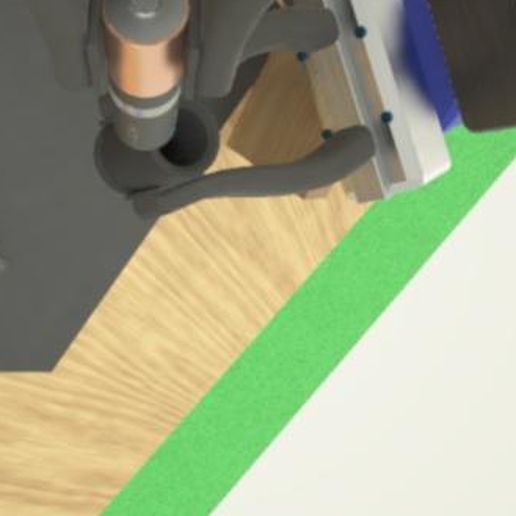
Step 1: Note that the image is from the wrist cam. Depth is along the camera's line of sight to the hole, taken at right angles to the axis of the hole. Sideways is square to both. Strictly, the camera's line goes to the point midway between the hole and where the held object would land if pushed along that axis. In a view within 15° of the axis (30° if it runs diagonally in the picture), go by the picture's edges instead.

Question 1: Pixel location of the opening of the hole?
(184, 136)

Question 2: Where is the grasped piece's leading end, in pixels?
(144, 121)

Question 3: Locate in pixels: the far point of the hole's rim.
(208, 126)

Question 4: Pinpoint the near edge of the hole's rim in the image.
(159, 146)

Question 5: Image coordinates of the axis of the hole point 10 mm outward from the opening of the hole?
(203, 129)

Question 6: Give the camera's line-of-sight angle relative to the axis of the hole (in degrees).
29

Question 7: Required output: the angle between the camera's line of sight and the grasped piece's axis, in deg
21

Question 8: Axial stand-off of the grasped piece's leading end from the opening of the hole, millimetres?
9.6 mm

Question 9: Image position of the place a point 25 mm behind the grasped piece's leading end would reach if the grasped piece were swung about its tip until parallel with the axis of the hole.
(196, 97)

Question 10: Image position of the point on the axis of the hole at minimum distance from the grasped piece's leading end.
(202, 129)

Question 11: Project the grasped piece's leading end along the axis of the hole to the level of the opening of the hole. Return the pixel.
(128, 129)

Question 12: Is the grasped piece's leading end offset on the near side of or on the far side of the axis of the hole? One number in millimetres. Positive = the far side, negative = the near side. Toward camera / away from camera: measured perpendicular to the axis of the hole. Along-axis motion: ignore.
-13.7

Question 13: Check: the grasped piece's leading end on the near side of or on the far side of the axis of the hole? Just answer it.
Near side

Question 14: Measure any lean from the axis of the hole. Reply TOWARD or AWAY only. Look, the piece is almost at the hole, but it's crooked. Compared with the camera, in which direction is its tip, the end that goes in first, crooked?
AWAY

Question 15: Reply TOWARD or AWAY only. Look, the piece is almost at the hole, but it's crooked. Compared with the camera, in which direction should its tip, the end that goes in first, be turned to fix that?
TOWARD

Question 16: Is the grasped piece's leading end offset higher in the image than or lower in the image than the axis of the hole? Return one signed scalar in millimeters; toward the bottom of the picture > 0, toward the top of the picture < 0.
-6.9

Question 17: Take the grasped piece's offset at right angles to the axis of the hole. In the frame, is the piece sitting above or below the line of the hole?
Above

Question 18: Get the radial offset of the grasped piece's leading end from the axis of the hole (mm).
15.3
